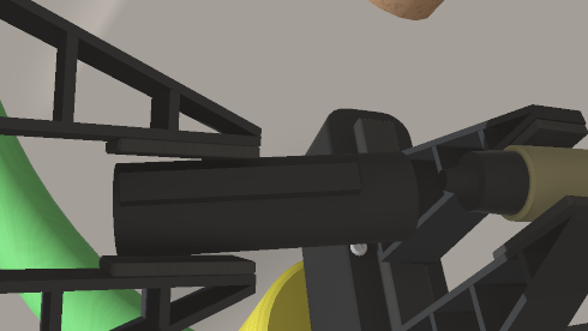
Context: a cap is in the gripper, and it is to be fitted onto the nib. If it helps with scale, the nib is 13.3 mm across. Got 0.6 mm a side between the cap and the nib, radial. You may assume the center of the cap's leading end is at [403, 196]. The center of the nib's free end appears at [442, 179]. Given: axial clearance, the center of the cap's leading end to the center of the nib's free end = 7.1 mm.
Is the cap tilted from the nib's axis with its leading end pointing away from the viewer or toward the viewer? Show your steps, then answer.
If it were straight, the cap would be seen about 66° from end-on
It's seen about 71° from end-on
Its rear end leans 71 - 66 = 5° away from the viewer, so its leading end points toward the viewer
Answer: Toward
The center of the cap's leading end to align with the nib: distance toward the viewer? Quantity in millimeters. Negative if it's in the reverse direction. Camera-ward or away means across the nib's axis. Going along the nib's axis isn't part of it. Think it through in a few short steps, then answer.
Leading end at [403, 196], nib at [442, 179]
Gap along the axis ≈ 7.1 mm
Pushed straight on, it lands at [436, 197]
Its miss has a component of 5.1 px away from the viewer
Scale that way ≈ 2.38 px/mm
Offset = 5.1 / 2.38 = 2.1 mm
Answer: 2.1
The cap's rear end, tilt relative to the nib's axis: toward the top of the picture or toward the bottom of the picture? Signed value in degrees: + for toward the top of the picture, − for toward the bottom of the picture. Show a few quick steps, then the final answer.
Leading end at [403, 196]
50 mm back along its center line: [147, 209]
If it were straight, that would be at [147, 186]
The difference has a component of 23.9 px toward the bottom of the picture
At about 5.44 px/mm, that's 23.9 / 5.44 = 4.4 mm
Its rear end leans asin(4.4 / 50) = 5° that way, so its leading end points toward the top of the picture
Answer: -5
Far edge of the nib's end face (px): [437, 179]
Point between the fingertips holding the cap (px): [245, 208]
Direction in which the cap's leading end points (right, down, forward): [0.99, -0.04, 0.13]
